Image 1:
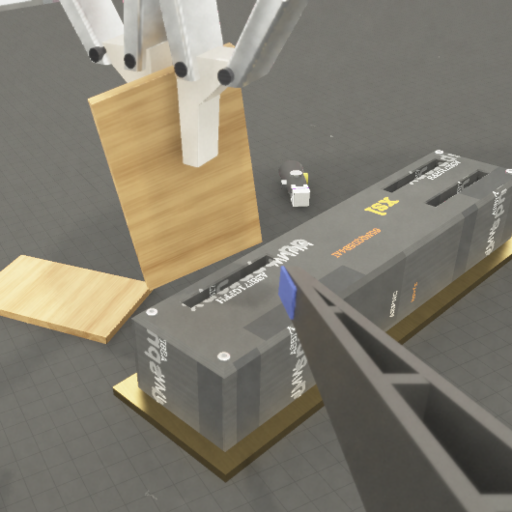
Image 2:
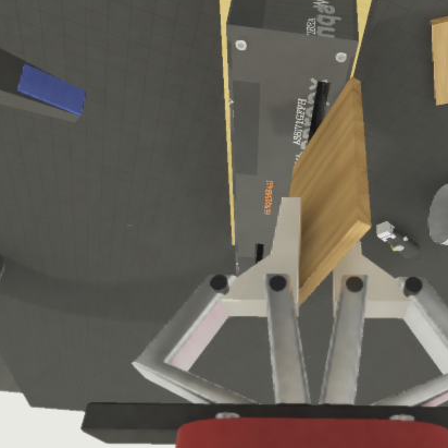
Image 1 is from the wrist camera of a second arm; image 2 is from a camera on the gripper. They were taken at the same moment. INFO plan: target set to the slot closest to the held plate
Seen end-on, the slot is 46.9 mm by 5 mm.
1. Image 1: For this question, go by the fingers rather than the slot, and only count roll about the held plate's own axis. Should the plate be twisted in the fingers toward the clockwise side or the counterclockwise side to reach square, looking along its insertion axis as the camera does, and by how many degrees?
the counterclockwise side, 29 degrees

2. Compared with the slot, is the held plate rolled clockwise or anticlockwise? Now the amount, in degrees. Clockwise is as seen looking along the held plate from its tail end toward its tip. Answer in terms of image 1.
22° clockwise

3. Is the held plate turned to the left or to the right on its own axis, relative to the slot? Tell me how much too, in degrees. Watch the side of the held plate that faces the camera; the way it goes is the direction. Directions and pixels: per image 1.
22° left

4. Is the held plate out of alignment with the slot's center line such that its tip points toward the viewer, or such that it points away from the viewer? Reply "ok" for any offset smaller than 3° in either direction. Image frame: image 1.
away

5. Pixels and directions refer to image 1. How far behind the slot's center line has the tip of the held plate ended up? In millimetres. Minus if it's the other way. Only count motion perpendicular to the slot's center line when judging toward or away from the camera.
-7.0

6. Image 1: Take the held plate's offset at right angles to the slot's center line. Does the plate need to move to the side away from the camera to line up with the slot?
Yes
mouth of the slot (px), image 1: [230, 279]
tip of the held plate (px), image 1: [204, 263]
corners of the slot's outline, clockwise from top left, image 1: [181, 301], [266, 253], [275, 258], [191, 306]
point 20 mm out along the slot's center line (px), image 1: [230, 233]
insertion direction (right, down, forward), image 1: [0.07, 0.84, 0.54]
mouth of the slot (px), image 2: [316, 126]
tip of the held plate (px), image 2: [324, 126]
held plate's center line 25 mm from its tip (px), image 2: [322, 163]
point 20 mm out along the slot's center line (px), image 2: [315, 162]
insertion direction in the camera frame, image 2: [0.02, -0.84, 0.55]
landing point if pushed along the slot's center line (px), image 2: [324, 106]
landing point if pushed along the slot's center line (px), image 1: [205, 289]
